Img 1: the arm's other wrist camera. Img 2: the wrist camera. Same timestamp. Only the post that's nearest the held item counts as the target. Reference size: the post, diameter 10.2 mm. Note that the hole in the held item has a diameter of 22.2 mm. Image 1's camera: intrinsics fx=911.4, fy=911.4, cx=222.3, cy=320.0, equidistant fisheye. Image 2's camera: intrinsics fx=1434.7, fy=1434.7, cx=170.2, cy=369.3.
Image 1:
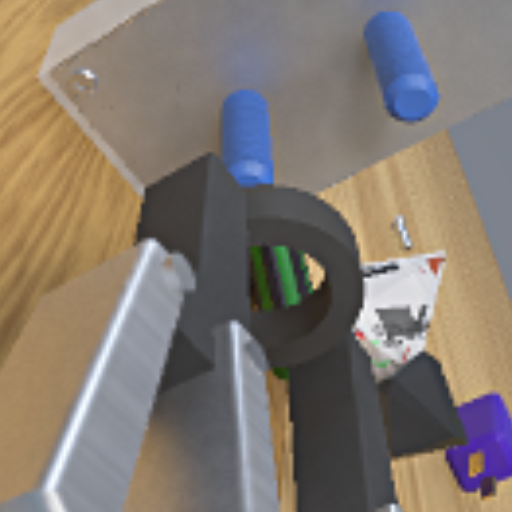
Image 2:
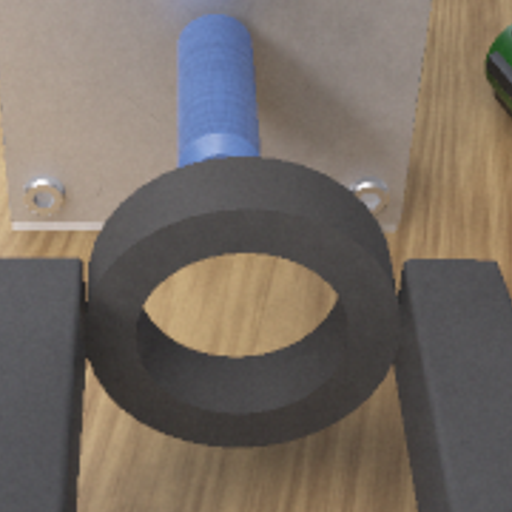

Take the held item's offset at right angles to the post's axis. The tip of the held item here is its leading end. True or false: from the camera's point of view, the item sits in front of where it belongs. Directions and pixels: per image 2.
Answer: True
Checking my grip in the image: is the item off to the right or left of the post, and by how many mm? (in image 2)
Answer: Right, 2 mm
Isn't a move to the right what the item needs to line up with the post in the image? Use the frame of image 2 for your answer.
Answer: No
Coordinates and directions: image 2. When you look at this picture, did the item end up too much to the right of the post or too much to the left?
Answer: right
